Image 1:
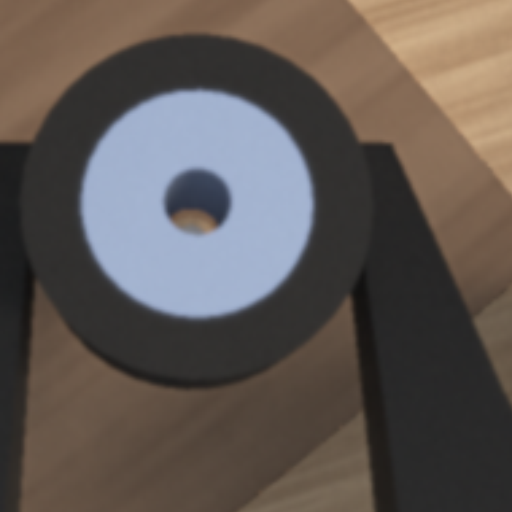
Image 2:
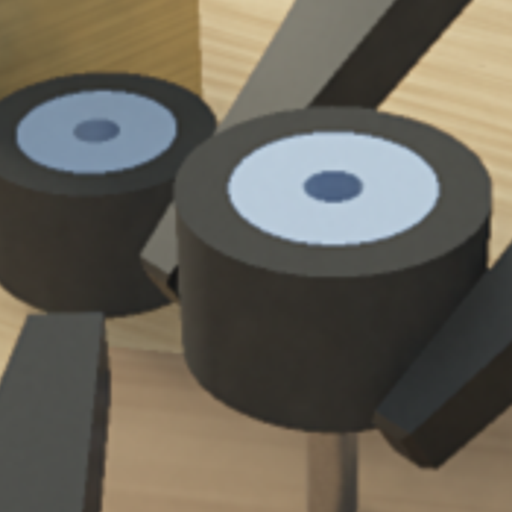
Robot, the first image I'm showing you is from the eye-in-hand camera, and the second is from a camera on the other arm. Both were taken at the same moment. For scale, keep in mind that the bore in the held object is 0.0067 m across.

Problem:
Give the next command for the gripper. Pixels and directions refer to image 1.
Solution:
It's lined up and straight, so guide it straight on.
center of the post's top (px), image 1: (190, 242)
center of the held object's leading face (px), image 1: (191, 238)
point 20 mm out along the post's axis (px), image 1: (196, 209)
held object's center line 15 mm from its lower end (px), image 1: (195, 213)
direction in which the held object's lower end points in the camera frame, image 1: [0.00, 0.20, 0.98]
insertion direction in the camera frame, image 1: [0.00, 0.20, 0.98]
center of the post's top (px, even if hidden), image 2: (332, 363)
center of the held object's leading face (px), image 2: (332, 343)
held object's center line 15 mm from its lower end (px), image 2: (333, 233)
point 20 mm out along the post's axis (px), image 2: (333, 216)
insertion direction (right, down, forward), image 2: [0.00, 0.79, 0.61]
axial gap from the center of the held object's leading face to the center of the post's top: 0.0029 m
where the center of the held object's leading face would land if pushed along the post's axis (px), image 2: (332, 363)
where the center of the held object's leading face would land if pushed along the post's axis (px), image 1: (190, 242)
